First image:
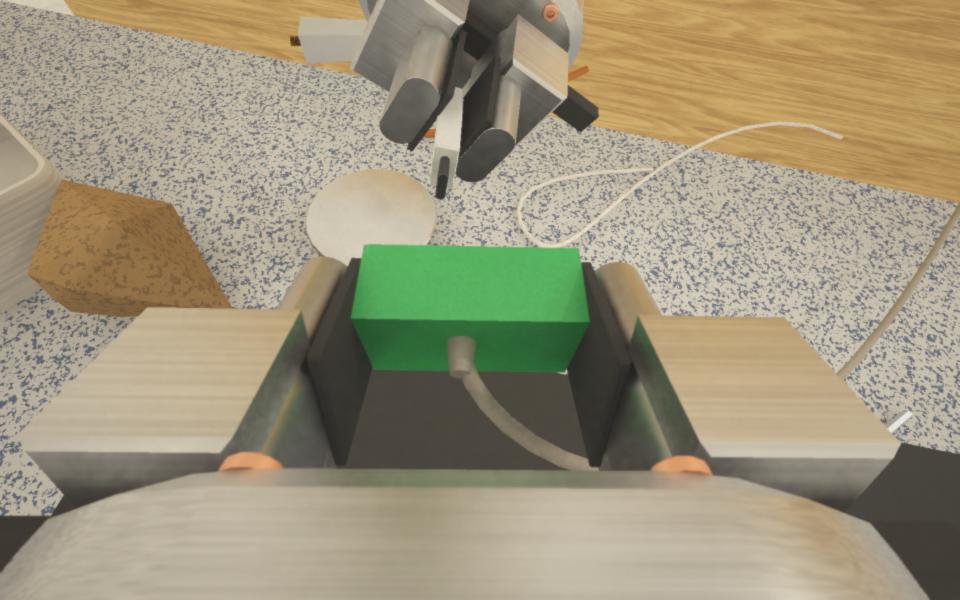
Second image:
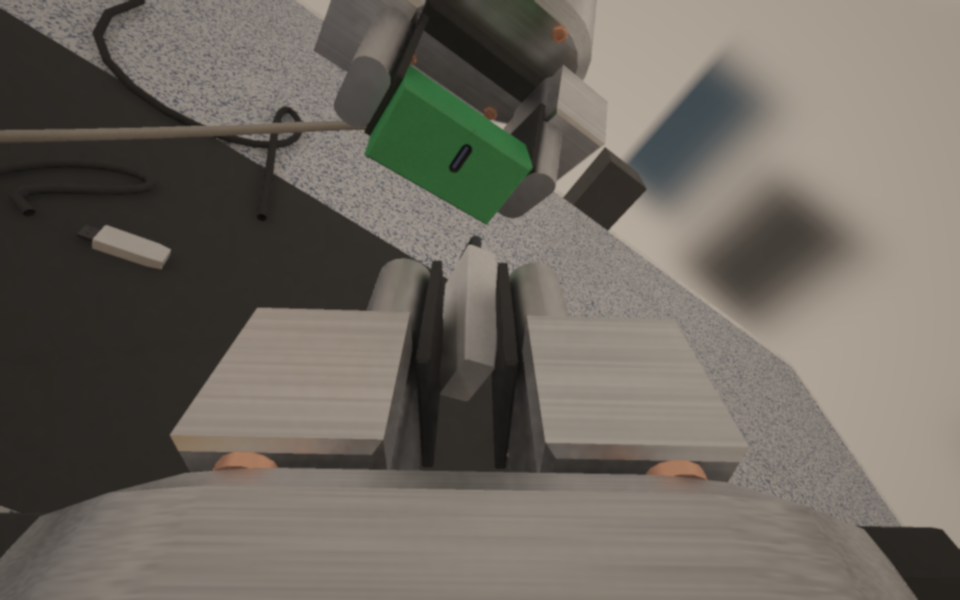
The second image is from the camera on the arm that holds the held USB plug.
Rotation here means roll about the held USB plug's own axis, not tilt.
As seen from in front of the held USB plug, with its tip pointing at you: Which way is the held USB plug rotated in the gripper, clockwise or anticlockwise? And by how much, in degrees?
23° anticlockwise

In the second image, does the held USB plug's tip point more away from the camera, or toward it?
Away

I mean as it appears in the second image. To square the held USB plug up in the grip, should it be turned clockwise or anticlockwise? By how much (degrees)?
23° anticlockwise

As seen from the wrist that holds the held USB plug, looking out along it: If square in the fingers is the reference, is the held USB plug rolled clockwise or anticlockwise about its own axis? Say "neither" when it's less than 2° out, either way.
Clockwise

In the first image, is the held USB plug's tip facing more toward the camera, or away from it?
Toward

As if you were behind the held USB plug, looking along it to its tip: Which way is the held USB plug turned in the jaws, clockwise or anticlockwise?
Clockwise
